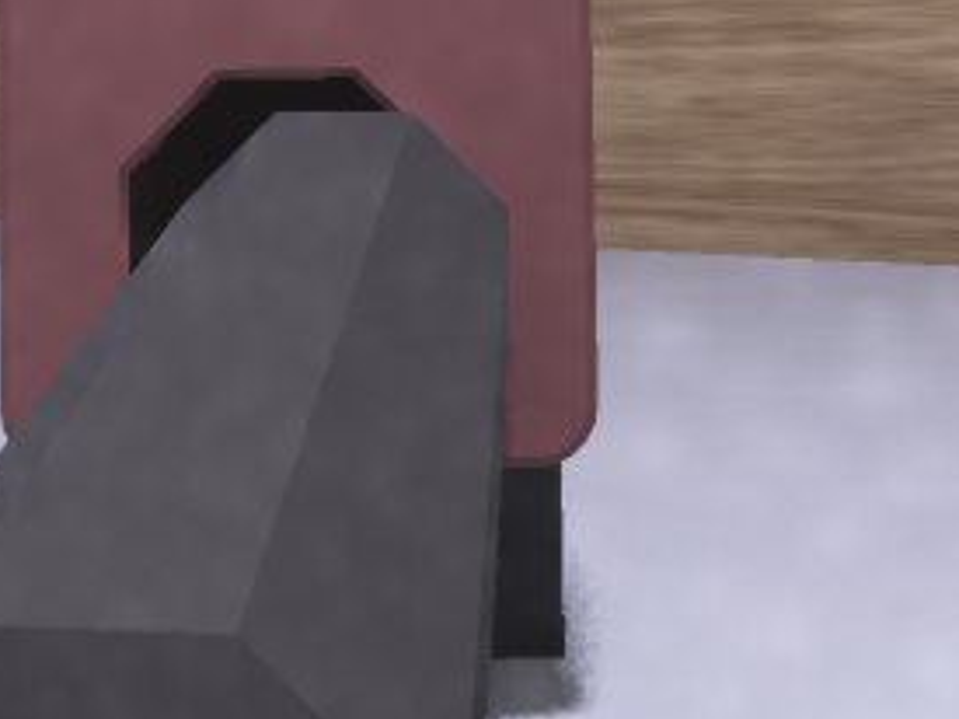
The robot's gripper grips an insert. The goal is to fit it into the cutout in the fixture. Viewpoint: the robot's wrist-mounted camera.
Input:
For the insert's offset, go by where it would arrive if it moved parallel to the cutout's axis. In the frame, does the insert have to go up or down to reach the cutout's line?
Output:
It has to go up in the frame.
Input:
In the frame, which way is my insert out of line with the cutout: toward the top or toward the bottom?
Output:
bottom
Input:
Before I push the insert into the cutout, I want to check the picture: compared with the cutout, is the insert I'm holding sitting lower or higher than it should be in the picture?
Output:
lower
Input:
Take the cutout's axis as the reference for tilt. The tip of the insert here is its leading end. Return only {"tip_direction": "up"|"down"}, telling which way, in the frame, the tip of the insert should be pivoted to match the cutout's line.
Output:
{"tip_direction": "down"}
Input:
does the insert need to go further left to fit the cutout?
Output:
yes
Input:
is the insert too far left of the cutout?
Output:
no
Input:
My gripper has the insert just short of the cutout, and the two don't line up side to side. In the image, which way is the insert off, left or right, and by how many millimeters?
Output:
Right, 6 mm
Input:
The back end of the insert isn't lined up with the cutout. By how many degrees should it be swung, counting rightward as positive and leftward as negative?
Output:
+6°
